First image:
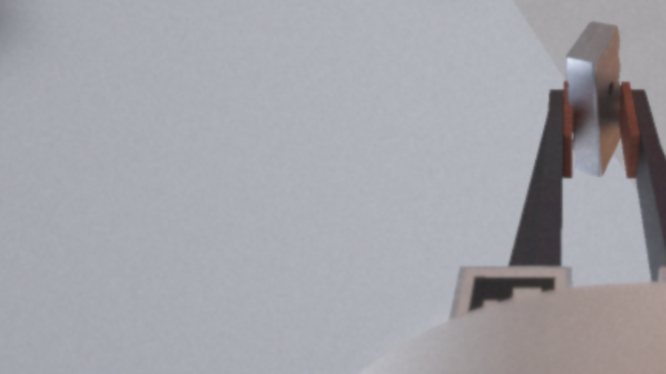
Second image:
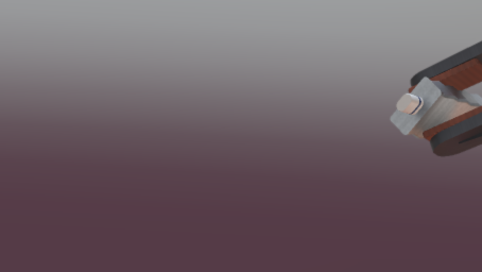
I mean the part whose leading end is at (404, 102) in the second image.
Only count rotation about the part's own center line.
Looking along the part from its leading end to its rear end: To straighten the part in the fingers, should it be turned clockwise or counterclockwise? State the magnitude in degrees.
23 deg clockwise
